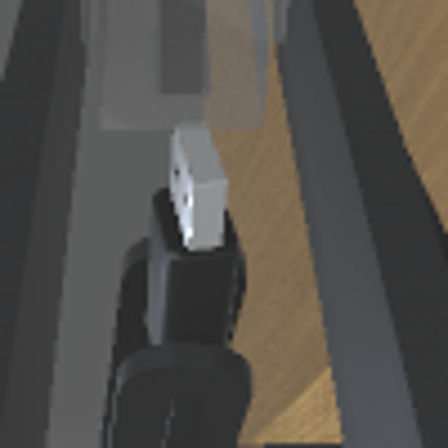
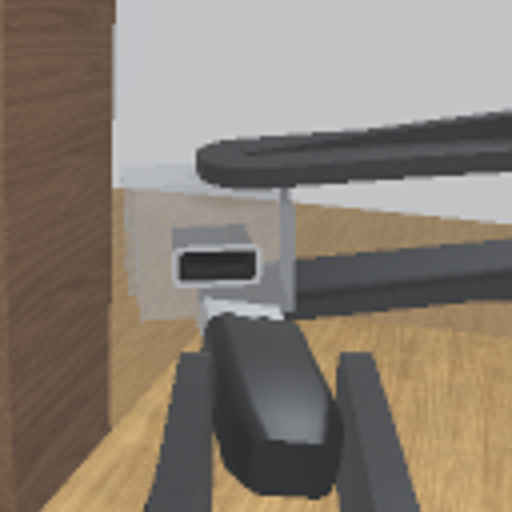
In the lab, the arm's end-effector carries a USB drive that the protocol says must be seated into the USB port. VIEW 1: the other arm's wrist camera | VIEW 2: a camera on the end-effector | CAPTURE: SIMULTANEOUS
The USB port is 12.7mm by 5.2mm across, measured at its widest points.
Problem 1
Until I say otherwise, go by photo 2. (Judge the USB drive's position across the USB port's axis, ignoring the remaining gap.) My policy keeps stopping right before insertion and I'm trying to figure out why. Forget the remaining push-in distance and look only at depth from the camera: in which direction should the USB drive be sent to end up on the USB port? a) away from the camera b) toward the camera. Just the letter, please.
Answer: b
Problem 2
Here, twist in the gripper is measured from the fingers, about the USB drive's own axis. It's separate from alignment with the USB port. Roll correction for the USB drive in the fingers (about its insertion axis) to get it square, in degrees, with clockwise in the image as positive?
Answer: -11°
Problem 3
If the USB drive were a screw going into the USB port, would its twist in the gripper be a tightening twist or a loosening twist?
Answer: It would be a tightening twist of 11 degrees.
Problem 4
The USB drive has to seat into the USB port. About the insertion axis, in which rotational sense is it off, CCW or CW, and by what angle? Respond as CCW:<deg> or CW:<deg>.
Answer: CW:11
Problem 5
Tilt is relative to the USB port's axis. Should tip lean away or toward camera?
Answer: toward
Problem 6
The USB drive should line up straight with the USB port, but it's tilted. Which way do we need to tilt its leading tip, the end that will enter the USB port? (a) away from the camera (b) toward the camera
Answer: b
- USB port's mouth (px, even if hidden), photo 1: [180, 60]
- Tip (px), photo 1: [200, 151]
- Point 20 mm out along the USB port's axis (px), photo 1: [178, 179]
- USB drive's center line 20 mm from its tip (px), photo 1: [192, 258]
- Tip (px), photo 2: [238, 315]
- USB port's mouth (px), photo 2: [217, 266]
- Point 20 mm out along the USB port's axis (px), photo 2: [232, 318]
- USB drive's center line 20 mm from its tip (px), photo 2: [259, 373]
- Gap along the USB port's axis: 14 mm
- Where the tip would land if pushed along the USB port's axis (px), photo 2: [227, 280]
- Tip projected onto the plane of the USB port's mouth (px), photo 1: [202, 68]
